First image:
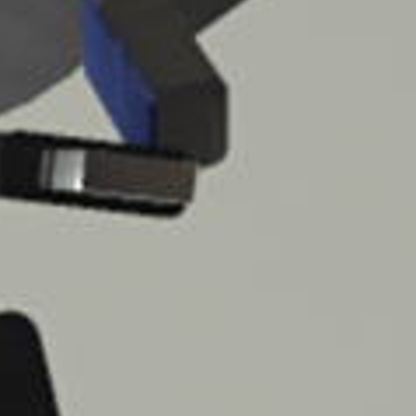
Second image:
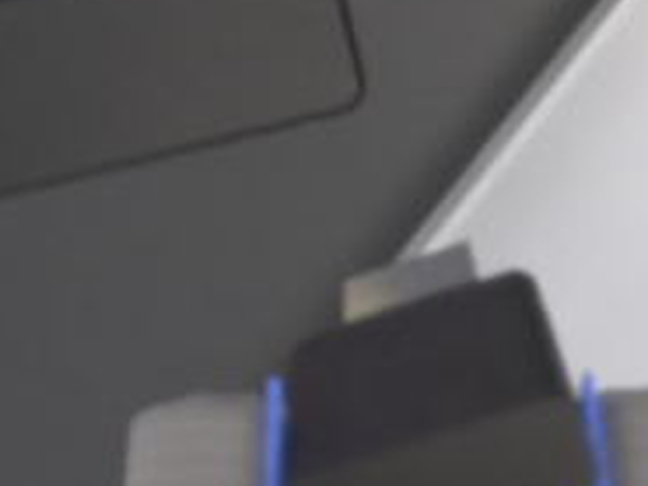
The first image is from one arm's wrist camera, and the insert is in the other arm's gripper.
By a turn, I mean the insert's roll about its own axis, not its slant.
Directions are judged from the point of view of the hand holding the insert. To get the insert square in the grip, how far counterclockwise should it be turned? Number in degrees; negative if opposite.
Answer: -18
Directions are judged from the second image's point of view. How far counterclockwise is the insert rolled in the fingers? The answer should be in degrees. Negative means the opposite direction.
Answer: 18
